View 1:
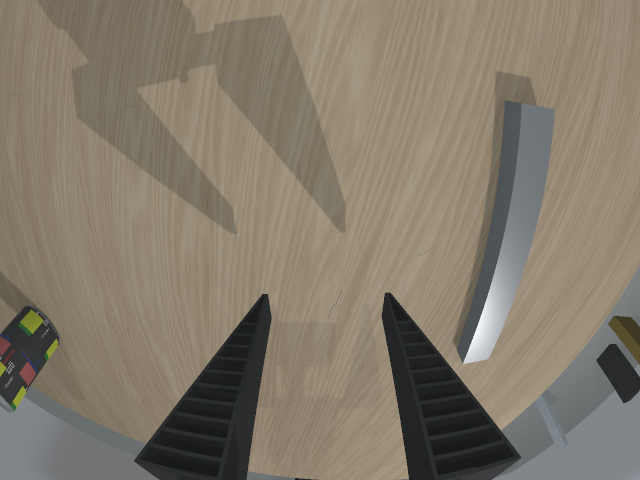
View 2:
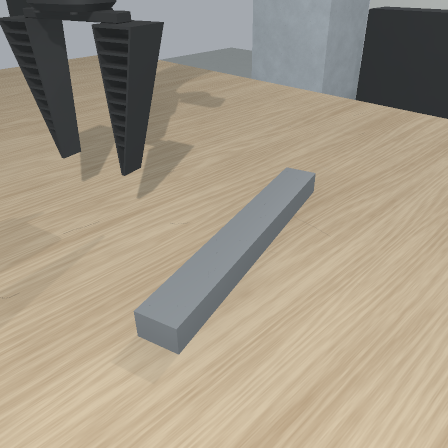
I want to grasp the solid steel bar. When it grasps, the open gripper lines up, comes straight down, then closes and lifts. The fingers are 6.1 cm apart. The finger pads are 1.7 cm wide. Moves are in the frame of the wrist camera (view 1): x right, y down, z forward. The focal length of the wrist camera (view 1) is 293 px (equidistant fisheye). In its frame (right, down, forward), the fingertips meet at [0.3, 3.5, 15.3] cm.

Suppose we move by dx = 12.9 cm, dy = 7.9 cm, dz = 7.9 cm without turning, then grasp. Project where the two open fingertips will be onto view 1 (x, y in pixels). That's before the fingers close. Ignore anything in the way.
[433, 368] and [490, 359]

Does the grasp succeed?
No
